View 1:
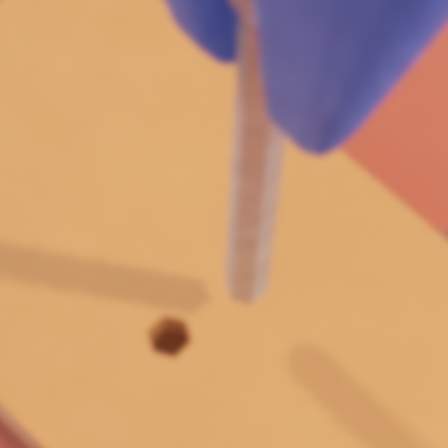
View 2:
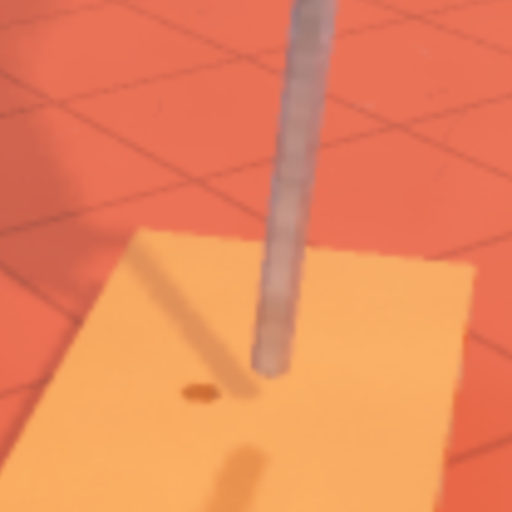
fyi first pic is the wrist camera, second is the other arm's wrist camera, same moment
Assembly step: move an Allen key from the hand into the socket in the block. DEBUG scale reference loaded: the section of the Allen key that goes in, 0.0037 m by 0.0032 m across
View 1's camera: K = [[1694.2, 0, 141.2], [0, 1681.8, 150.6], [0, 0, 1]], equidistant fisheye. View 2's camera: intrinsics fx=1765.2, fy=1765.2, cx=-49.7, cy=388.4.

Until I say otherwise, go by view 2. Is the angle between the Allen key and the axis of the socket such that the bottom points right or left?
Left
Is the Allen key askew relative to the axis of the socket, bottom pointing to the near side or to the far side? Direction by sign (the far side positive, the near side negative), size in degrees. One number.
+1
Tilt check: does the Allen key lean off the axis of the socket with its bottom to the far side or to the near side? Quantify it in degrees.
1 deg to the far side
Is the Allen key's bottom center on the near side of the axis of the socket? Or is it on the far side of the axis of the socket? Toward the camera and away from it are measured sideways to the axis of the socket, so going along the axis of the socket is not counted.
Near side
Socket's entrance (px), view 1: [169, 336]
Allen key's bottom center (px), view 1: [246, 285]
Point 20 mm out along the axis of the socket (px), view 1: [157, 262]
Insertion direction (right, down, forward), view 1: [0.06, 0.38, 0.92]
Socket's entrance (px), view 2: [200, 392]
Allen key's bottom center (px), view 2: [269, 370]
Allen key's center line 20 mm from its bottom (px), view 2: [294, 169]
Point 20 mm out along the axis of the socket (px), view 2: [209, 199]
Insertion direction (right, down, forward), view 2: [0.03, 0.87, 0.50]
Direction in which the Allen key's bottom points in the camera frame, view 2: [-0.01, 0.86, 0.51]
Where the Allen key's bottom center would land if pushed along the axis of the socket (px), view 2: [266, 416]
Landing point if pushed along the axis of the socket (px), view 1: [246, 303]
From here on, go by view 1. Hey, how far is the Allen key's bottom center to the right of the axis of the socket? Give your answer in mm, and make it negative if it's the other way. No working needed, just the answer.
+6.8
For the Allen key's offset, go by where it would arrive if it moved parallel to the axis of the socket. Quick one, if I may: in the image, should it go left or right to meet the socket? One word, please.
left
